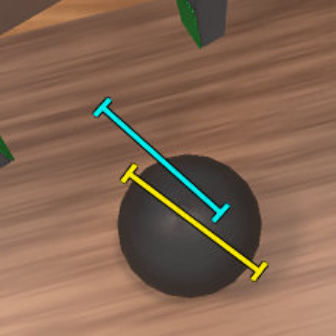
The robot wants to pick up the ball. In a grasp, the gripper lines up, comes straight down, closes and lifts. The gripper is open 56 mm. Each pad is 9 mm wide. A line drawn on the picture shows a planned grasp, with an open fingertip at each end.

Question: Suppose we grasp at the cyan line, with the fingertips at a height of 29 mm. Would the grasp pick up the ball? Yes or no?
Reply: No
